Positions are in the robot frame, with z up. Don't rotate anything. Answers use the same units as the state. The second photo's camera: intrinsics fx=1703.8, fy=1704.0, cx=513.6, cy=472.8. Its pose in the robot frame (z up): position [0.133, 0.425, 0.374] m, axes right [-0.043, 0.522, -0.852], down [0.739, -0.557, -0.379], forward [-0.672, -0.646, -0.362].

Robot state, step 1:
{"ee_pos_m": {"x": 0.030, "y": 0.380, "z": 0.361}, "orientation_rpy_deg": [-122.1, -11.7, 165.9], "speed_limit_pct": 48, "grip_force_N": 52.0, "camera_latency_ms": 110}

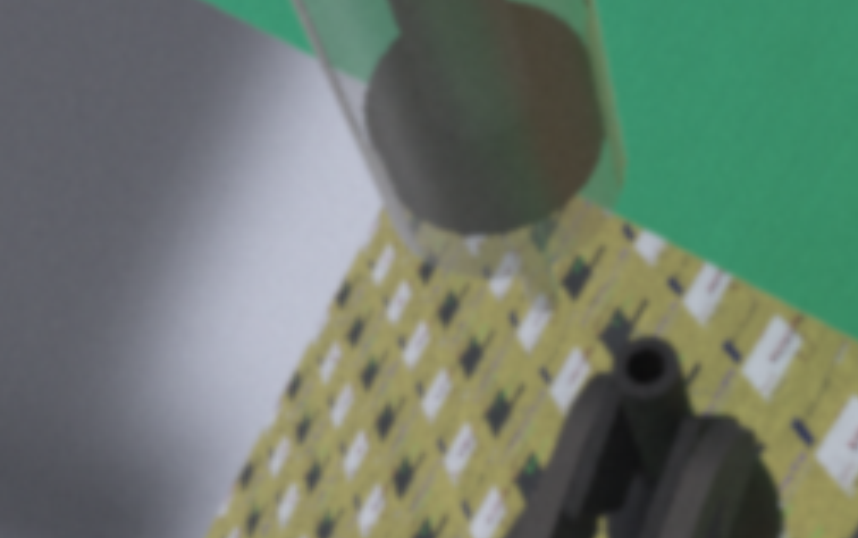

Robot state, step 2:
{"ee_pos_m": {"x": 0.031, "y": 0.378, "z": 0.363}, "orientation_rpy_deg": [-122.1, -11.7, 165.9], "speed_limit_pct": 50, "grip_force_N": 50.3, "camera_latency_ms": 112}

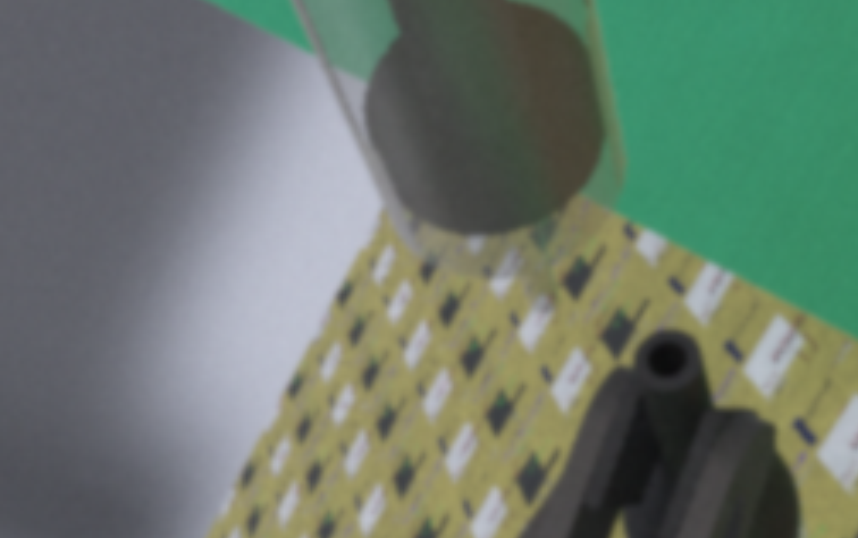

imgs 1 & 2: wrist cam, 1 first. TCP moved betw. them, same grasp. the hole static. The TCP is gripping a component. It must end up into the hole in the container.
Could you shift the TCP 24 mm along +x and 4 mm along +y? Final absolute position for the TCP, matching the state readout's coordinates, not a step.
{"x": 0.055, "y": 0.382, "z": 0.363}
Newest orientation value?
[-122.1, -11.7, 165.9]
